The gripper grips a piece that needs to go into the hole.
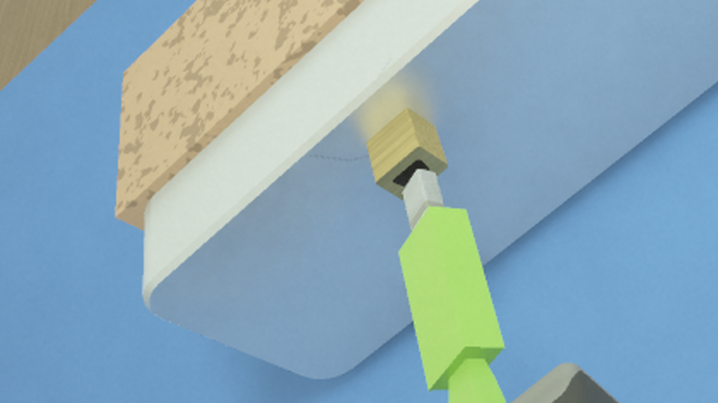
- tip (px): (419, 181)
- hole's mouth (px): (412, 174)
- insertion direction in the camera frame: [-0.25, -0.60, 0.76]
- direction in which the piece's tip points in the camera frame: [-0.24, -0.72, 0.65]
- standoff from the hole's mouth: 12 mm
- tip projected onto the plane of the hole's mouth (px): (399, 112)
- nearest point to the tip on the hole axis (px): (432, 244)
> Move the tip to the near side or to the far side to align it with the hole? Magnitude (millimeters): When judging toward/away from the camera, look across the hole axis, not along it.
far side, 11 mm
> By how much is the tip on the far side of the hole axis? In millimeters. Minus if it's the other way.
-11
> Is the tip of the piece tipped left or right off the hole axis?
right
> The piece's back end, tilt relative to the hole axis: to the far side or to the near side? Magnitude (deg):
far side, 9°
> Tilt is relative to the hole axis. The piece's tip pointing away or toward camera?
toward
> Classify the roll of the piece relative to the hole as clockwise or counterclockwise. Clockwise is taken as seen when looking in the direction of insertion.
counterclockwise
